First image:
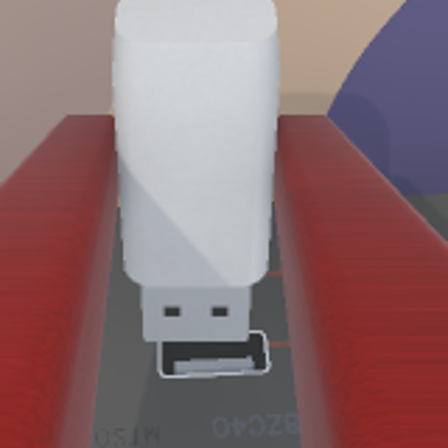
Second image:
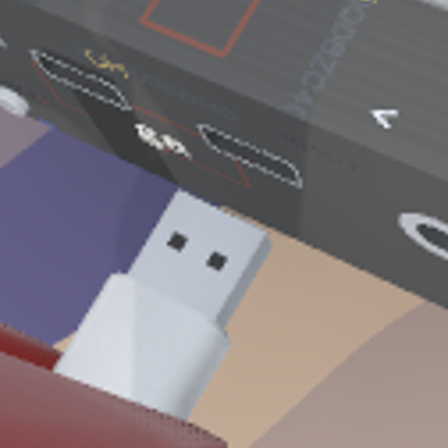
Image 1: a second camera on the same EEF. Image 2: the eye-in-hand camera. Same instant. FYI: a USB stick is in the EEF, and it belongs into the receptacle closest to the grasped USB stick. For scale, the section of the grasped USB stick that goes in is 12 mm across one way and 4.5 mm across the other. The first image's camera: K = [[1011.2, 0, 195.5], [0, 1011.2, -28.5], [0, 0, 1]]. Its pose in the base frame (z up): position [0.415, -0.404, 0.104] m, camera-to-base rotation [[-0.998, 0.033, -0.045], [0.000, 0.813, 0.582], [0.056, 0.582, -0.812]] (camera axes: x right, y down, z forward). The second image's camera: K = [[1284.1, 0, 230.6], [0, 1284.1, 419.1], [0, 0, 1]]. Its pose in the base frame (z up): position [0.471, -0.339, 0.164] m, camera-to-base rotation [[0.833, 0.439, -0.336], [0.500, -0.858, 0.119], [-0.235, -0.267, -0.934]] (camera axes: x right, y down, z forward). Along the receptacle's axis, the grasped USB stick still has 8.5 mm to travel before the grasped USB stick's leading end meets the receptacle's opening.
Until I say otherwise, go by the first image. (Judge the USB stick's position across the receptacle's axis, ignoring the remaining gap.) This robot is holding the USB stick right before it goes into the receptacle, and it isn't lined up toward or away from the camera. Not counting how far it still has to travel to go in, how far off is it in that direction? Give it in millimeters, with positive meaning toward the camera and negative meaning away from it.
+1.9 mm

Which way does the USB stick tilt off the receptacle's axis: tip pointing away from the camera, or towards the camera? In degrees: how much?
0 degrees
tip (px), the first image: [196, 325]
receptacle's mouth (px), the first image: [213, 353]
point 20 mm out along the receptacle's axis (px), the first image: [215, 246]
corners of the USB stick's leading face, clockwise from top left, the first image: [145, 308], [246, 308], [248, 342], [143, 342]
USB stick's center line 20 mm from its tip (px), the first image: [196, 208]
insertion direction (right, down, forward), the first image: [0.00, 0.81, 0.58]
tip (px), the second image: [226, 216]
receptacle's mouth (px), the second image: [250, 155]
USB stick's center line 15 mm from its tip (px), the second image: [159, 328]
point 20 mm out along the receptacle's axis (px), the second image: [163, 299]
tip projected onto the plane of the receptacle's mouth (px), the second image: [263, 155]
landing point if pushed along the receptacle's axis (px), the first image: [196, 367]

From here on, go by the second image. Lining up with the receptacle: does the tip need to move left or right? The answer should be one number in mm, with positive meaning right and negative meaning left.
-1.3

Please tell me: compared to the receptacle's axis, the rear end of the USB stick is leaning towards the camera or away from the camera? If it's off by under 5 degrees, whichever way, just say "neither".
neither
